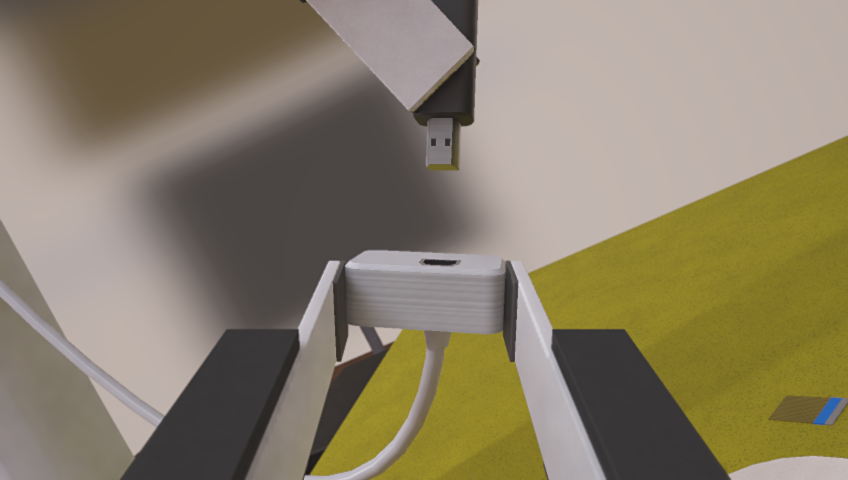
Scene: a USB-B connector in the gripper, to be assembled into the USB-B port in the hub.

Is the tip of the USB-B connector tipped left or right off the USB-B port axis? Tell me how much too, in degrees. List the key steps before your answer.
Tip at [441, 168]
30 mm back along its center line: [446, 51]
If it were straight, that would be at [445, 44]
The difference has a component of 1.4 px right
At about 4.0 px/mm, that's 1.4 / 4.0 = 0.4 mm
Its back end leans asin(0.4 / 30) = 1° that way, so its tip points left
Answer: Left, 1°

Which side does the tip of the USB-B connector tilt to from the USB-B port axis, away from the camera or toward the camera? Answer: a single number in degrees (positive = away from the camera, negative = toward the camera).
-13
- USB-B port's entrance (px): [439, 262]
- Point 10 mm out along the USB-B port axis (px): [440, 224]
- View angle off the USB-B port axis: 80°
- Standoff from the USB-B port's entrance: 24.2 mm
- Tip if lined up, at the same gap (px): [441, 168]
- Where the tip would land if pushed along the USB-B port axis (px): [439, 262]
